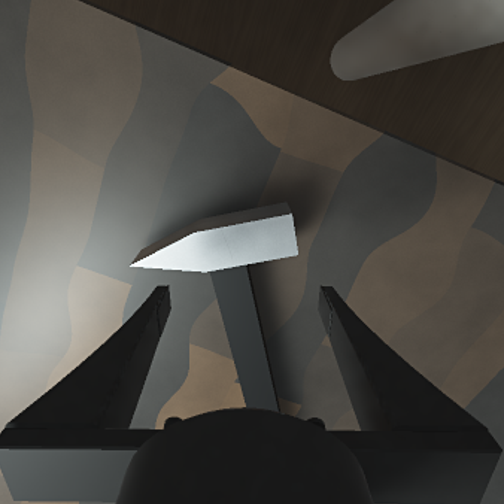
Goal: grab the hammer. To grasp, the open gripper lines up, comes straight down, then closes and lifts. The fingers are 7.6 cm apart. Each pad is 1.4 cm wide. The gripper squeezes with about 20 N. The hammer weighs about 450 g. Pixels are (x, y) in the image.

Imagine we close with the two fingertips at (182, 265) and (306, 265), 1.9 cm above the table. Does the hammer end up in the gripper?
No
